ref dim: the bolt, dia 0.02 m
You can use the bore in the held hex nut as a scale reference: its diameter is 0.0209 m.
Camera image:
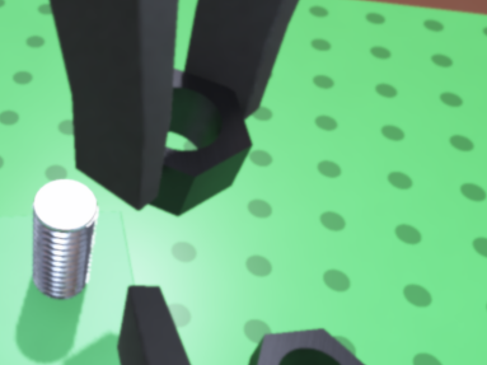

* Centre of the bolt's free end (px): (65, 203)
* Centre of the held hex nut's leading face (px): (164, 160)
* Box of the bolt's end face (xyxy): [35, 180, 95, 228]
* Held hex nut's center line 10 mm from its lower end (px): (173, 135)
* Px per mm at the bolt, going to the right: 3.3
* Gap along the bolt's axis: 23 mm
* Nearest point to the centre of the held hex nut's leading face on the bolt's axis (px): (68, 152)
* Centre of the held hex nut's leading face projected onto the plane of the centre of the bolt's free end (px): (151, 211)

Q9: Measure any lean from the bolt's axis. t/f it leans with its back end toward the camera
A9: true

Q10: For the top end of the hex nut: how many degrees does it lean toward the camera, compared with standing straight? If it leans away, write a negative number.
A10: +2°

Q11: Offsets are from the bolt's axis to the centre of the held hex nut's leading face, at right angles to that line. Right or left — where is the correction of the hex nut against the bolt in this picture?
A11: Left

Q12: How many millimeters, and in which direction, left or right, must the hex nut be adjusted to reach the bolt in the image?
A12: 26 mm, left

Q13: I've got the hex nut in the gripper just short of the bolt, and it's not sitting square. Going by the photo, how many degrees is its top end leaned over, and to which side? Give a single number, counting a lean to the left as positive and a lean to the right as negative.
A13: -3°

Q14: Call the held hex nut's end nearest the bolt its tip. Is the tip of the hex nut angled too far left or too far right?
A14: Too far left
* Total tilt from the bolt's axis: 4°
